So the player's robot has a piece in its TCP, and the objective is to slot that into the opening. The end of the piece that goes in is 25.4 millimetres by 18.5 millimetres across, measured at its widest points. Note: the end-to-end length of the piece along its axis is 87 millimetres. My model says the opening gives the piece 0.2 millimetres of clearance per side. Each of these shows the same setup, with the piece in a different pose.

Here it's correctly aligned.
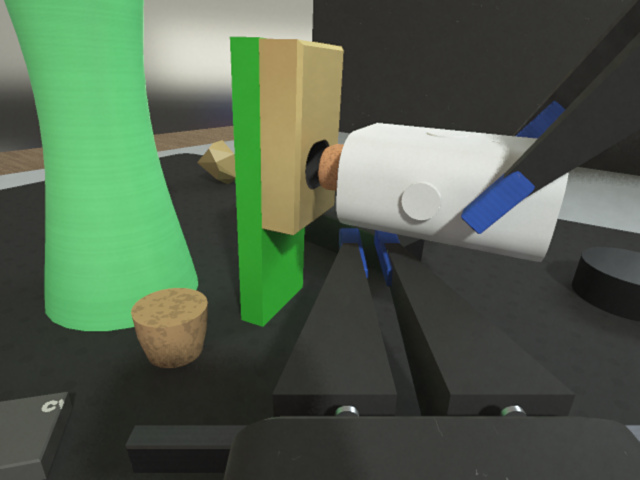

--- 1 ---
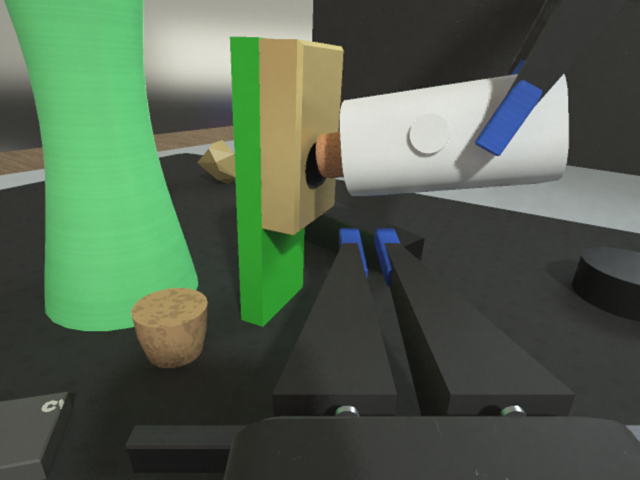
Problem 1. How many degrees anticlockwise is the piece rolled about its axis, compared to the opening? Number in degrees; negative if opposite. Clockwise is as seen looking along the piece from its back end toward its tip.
-15
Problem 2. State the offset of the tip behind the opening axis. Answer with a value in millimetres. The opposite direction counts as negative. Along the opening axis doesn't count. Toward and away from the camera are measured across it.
-1
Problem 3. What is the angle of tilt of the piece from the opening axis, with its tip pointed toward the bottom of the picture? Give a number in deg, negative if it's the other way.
13
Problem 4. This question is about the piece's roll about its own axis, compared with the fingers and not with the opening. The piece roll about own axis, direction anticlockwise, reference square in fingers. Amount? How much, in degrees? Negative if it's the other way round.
-8
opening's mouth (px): [318, 164]
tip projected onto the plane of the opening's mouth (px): [319, 156]

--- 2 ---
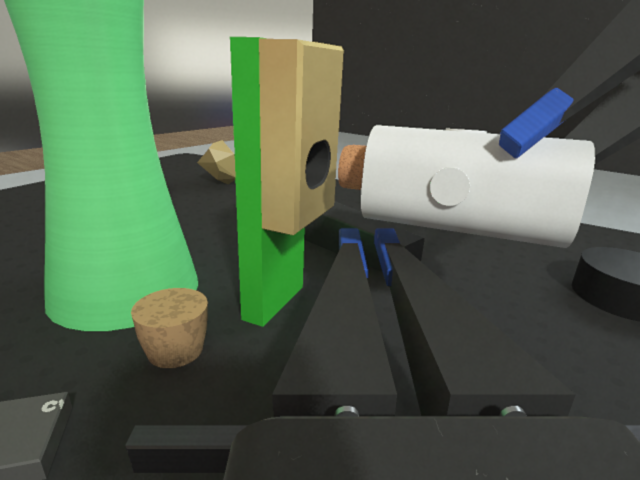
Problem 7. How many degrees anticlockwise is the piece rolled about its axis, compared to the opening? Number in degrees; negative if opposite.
-7
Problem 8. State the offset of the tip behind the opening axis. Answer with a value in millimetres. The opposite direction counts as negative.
4
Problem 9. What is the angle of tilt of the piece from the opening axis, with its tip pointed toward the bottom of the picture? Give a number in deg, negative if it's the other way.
2
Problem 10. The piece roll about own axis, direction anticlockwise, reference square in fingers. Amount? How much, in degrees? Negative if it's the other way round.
31
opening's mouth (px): [318, 164]
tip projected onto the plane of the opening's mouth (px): [322, 162]

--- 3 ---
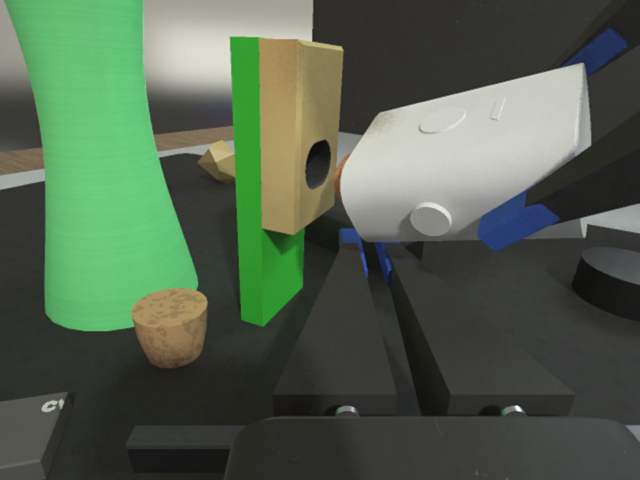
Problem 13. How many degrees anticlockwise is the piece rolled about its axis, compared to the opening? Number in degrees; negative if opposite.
25
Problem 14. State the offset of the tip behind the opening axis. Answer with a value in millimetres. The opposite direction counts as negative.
1
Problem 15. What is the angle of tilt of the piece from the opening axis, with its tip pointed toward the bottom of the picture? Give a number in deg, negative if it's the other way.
14
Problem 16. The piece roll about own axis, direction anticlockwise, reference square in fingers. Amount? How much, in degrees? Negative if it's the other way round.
0
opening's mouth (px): [318, 164]
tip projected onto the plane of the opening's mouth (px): [318, 174]

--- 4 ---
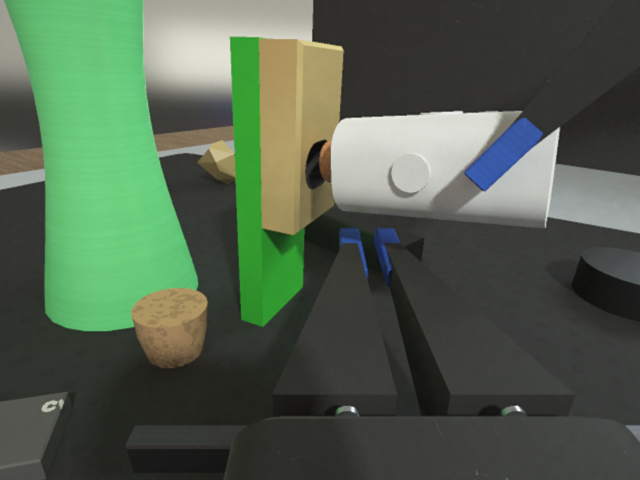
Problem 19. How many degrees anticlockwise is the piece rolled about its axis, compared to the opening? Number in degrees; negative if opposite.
-4
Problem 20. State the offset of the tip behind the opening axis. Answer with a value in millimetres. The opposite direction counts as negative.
5
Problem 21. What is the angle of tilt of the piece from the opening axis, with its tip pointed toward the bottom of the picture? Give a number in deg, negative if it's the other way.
6
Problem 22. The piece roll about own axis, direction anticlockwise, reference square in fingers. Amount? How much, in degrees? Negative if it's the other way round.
3
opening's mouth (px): [318, 164]
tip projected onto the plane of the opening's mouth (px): [323, 159]

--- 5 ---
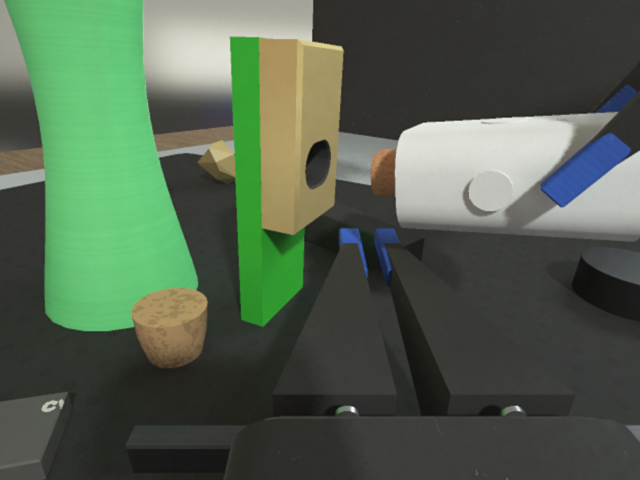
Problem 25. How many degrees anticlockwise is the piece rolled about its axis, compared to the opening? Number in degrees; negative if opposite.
0
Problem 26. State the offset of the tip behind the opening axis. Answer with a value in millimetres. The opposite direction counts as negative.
3
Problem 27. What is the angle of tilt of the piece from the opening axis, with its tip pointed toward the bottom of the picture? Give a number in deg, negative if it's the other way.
8
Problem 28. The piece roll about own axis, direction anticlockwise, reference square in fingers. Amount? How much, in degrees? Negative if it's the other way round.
4
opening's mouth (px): [318, 164]
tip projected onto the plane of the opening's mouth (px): [321, 164]

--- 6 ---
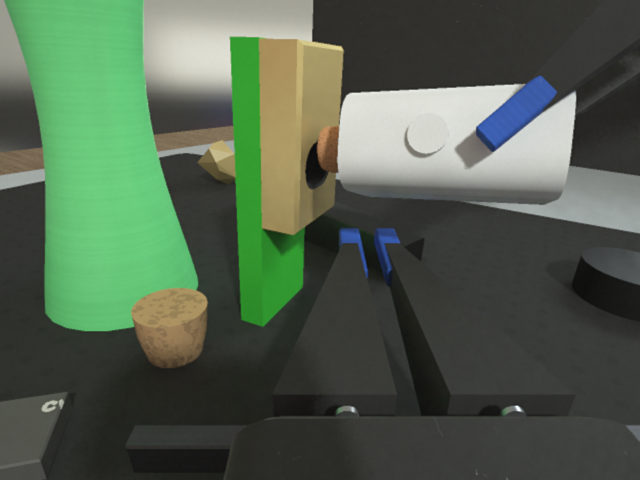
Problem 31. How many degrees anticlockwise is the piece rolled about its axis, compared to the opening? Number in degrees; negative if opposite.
-19
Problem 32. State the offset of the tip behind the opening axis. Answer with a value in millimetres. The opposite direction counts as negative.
-2
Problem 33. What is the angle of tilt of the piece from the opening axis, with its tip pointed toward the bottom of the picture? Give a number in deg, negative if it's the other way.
6
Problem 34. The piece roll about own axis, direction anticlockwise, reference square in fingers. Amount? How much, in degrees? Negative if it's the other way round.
0
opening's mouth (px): [318, 164]
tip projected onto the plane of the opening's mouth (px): [319, 149]
